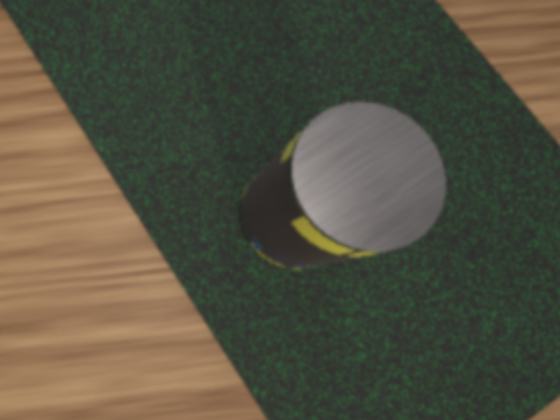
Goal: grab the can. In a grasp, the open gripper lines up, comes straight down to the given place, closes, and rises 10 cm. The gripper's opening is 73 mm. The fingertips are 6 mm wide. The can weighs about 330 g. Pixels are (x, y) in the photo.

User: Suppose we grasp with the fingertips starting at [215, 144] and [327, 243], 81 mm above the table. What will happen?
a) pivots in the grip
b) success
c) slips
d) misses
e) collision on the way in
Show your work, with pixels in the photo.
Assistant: Way in: a finger hits the can at [368, 234].
Answer: e
